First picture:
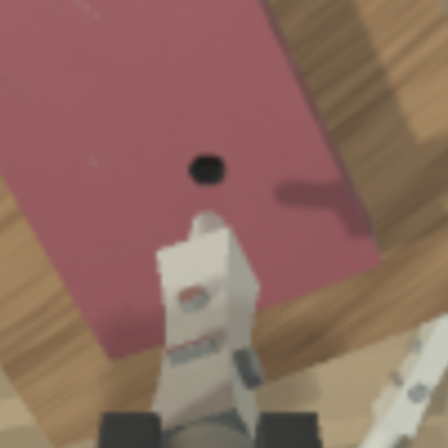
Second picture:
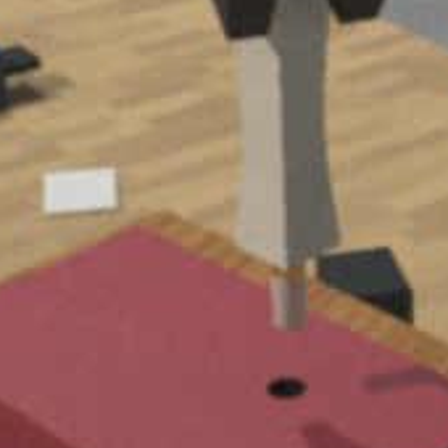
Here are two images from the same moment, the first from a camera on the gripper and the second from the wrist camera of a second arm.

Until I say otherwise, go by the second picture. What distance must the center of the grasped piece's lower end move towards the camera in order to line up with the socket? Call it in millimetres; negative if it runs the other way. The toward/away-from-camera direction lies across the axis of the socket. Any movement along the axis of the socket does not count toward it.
-2.2

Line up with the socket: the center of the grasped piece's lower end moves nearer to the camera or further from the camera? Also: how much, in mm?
2.2 mm further
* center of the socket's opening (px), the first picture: (207, 170)
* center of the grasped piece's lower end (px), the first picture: (208, 225)
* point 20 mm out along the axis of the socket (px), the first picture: (207, 248)
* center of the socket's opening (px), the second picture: (286, 388)
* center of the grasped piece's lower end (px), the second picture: (290, 322)
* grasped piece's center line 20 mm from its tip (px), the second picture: (285, 170)
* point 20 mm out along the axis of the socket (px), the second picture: (281, 242)
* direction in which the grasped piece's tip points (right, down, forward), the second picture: [-0.01, 0.92, 0.39]
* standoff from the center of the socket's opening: 10.5 mm
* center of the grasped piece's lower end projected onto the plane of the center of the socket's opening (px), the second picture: (293, 397)
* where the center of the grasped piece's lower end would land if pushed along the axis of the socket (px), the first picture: (207, 185)

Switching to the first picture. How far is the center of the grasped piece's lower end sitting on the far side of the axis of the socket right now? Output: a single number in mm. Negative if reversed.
2.3
